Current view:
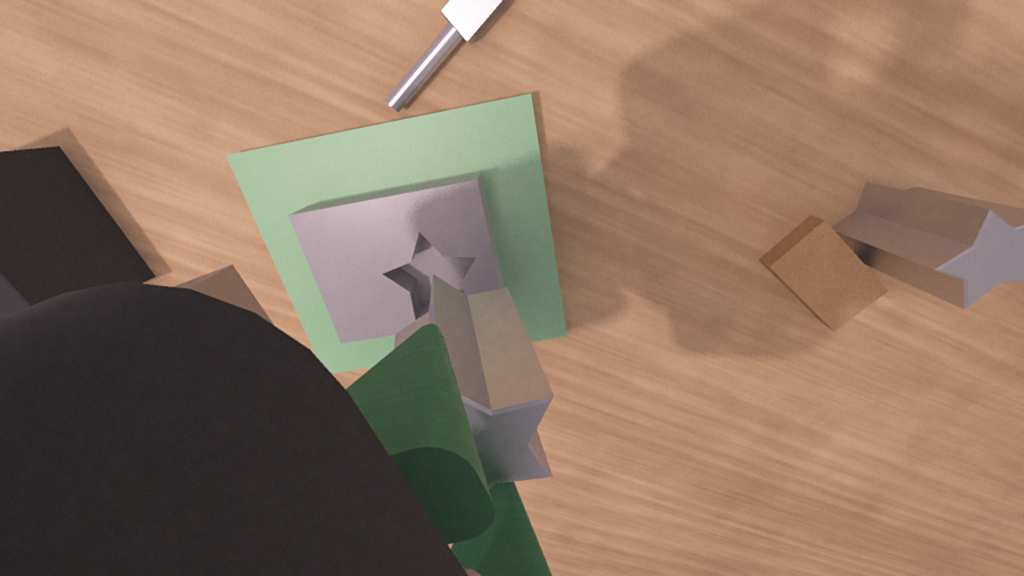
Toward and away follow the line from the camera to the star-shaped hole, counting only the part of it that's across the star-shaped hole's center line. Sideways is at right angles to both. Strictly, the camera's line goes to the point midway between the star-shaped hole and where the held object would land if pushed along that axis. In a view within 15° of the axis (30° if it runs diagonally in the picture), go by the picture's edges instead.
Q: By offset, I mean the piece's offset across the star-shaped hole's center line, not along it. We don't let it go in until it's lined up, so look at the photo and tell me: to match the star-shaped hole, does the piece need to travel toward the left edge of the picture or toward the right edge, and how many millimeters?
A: Toward the left edge, 14.8 mm

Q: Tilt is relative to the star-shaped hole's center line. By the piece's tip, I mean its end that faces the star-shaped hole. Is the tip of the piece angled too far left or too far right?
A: Too far left

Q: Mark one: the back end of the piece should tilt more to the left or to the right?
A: left

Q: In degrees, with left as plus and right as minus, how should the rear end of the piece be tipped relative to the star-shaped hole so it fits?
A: +11°

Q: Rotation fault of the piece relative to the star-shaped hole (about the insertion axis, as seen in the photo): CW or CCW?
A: CCW

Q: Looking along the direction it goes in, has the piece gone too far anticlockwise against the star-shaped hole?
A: Yes

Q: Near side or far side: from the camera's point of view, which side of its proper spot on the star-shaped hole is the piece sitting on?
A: Near side

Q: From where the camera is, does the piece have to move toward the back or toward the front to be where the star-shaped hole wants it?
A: back
